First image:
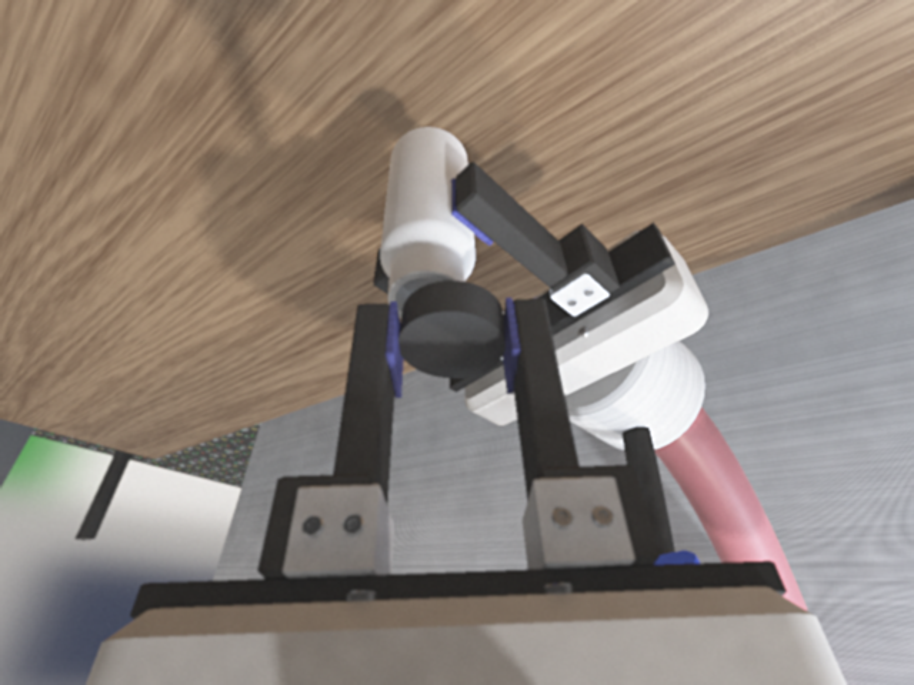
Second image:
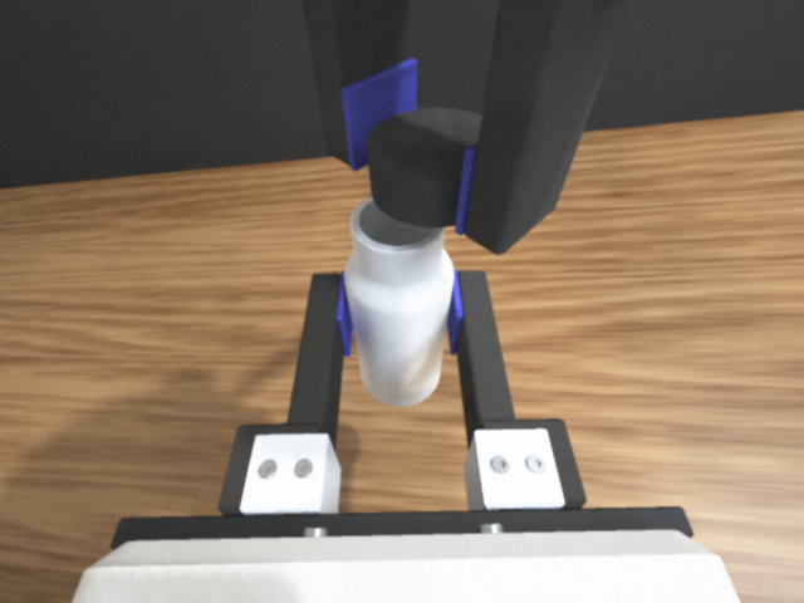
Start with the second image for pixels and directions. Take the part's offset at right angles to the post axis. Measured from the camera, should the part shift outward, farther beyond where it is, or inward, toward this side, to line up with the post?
Outward
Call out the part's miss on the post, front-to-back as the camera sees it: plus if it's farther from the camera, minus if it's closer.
-2 mm
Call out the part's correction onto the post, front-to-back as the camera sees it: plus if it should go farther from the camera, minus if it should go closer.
+2 mm
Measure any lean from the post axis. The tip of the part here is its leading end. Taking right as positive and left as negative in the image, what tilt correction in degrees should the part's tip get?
-2°
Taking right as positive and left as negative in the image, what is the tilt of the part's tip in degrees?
2°
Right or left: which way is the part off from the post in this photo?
It's off to the right.
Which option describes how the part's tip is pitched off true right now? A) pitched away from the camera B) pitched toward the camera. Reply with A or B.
B
